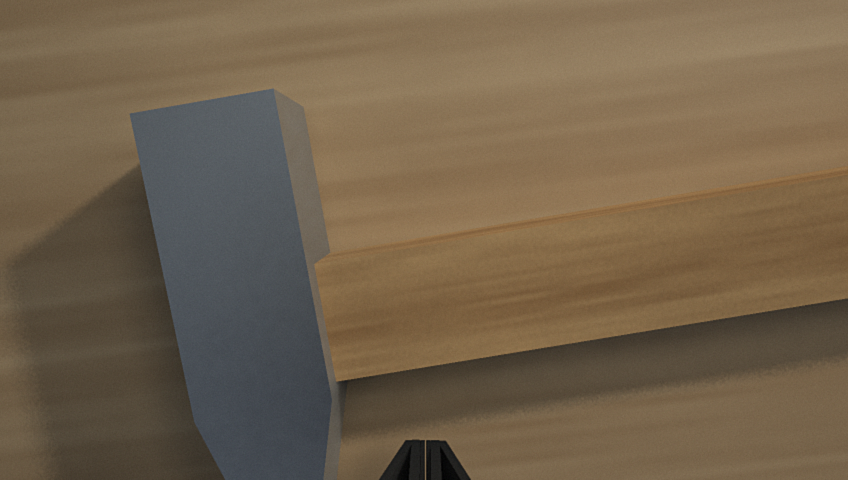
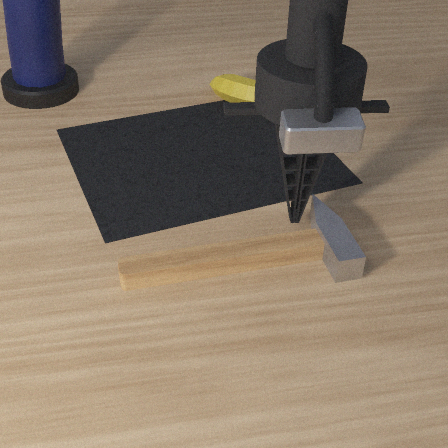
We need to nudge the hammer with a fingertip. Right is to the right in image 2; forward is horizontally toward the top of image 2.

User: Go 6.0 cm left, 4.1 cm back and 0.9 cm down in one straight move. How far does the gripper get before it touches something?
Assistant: About 4.0 cm
